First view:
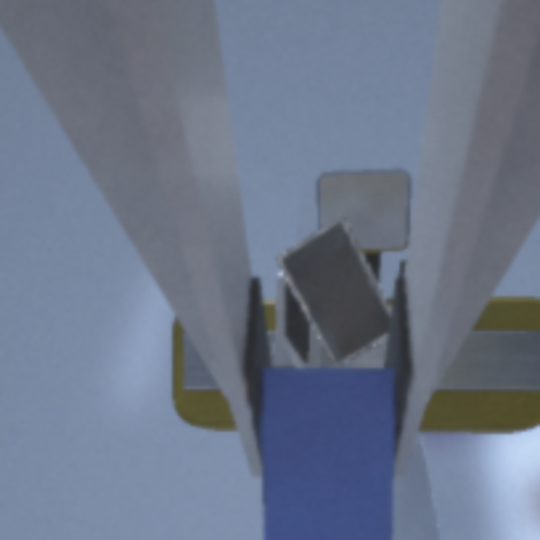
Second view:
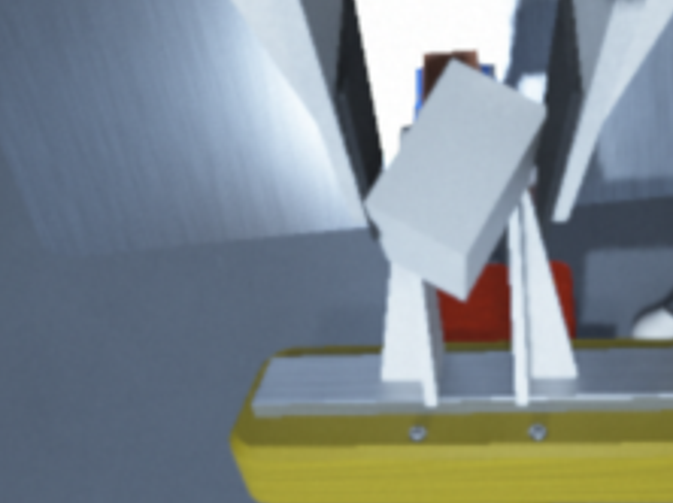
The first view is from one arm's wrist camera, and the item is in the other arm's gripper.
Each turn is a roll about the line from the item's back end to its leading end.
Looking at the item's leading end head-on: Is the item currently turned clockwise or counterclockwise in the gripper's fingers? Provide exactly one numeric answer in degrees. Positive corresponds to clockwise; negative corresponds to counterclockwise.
-29
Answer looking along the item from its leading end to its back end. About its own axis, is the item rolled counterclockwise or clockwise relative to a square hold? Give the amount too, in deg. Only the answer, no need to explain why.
Counterclockwise, 29°
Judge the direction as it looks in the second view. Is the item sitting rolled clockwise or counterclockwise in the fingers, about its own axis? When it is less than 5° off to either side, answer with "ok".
Clockwise
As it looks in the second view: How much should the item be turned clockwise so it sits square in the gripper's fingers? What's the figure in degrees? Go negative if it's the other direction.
-29
